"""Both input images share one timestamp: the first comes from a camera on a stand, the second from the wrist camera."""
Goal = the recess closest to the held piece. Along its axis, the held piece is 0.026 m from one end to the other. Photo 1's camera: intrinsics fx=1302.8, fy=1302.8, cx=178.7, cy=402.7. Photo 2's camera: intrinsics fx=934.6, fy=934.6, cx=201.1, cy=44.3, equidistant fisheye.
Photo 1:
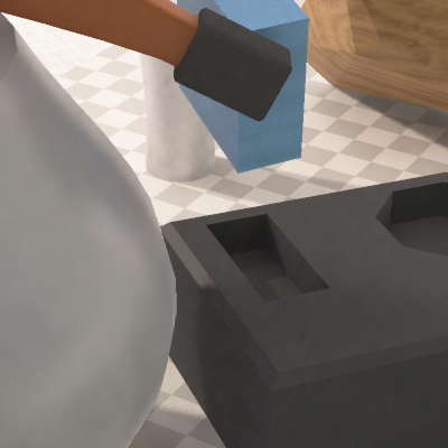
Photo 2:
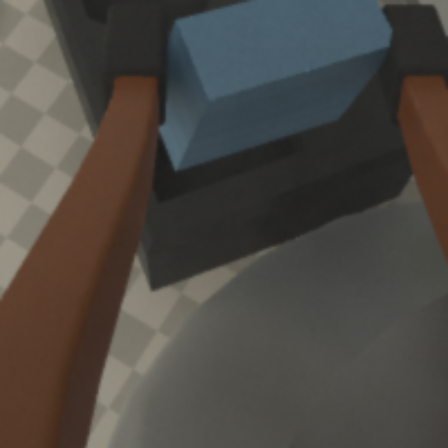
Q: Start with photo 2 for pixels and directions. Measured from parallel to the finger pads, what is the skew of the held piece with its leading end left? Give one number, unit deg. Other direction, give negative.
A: 10
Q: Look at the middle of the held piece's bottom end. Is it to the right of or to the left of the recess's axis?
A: Right
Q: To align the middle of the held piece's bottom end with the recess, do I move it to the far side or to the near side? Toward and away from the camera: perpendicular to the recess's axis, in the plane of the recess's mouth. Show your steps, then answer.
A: Photo 2: leading end at (245, 111), recess at (220, 145)
Photo 1: leading end at (238, 121), recess at (265, 255)
Let g be the gap along the axis, d the offset away from photo 2's camera, and s the offset to the right in photo 2
s ≈ 3.5 mm
In photo 2 it looks 5.6 mm out along the axis: 0.38 g + 0.92 d - 0.02 s = 5.6
In photo 1 it looks 23.0 mm out along the axis: 0.86 g - 0.03 d - 0.52 s = 23.0
Solving: g = 28.7 mm, d = -5.7 mm
Answer: Far side
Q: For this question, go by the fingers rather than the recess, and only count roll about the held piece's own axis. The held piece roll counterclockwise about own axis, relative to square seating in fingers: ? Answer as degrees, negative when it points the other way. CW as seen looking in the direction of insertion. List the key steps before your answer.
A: Across its leading end, its midline runs from (231, 78) to (259, 144)
Square in the fingers, that would run from (244, 77) to (246, 146)
So it's rolled about 22° counterclockwise
Answer: 22
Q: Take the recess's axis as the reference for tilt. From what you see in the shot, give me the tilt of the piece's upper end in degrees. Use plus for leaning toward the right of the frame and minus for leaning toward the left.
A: 9°
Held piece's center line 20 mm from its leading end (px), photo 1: (239, 18)
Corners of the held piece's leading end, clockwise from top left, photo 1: (178, 87), (238, 73), (301, 157), (237, 173)
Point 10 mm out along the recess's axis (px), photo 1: (268, 208)
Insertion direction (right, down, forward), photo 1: [0.00, 0.79, 0.61]
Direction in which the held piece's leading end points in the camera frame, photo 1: [0.02, 0.68, 0.73]
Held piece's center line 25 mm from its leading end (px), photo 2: (288, 36)
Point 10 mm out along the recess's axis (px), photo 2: (222, 123)
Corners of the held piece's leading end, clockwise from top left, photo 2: (148, 102), (309, 55), (338, 119), (175, 171)
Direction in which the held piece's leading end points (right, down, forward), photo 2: [-0.18, 0.45, 0.87]
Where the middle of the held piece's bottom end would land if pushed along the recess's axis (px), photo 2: (235, 176)
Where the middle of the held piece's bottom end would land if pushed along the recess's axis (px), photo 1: (233, 262)
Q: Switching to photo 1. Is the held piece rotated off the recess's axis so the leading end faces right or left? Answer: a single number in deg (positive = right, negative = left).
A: 1
